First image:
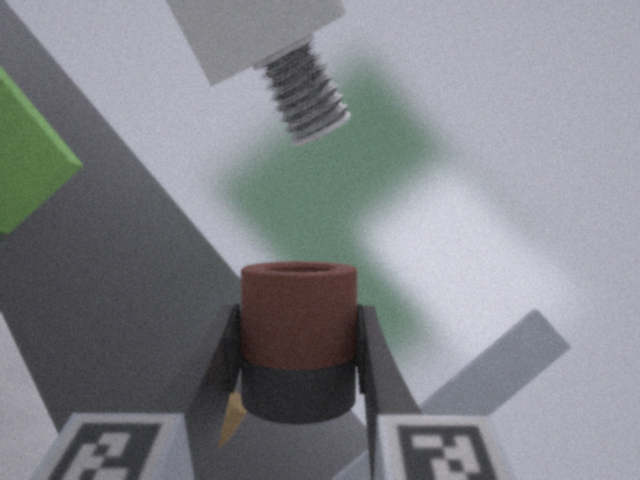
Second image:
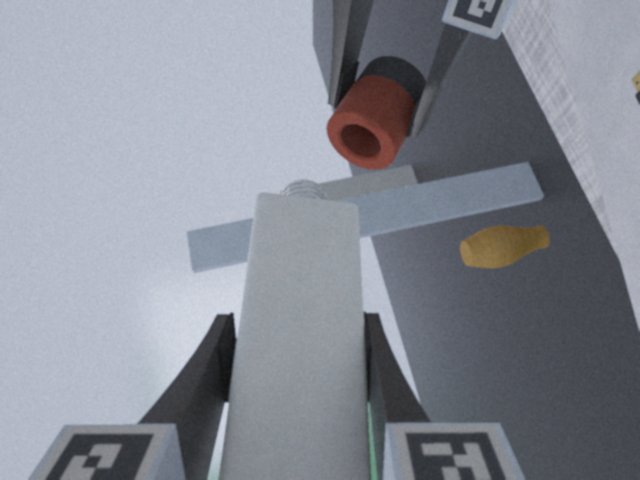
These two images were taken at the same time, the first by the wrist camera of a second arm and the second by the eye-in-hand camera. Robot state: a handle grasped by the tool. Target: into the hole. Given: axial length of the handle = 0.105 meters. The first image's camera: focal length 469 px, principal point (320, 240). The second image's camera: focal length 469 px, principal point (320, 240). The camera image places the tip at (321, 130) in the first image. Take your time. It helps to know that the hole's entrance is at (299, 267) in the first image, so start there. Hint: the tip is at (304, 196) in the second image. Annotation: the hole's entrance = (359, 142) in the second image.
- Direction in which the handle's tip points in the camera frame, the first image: [0.44, 0.82, 0.36]
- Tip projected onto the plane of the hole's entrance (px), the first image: (320, 269)

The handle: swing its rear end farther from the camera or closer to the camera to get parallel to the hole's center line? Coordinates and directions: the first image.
Farther

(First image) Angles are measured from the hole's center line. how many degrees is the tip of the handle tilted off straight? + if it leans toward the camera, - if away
-20°
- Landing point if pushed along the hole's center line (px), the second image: (347, 131)
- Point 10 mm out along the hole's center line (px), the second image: (347, 161)

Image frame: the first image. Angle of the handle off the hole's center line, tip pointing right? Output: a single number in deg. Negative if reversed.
27

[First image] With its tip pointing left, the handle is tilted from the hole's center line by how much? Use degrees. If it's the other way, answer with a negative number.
-27

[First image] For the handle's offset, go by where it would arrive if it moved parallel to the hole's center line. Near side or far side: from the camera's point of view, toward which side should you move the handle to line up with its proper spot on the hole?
Far side

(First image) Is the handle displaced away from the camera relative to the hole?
No
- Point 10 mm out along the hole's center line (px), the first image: (299, 227)

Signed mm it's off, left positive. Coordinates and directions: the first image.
-5.3 mm

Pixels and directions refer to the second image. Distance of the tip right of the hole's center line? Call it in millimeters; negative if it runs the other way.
-6.1

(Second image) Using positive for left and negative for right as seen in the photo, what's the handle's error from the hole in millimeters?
+6.1 mm

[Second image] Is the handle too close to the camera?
Yes.

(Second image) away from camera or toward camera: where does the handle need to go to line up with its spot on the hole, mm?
away from camera, 1.3 mm
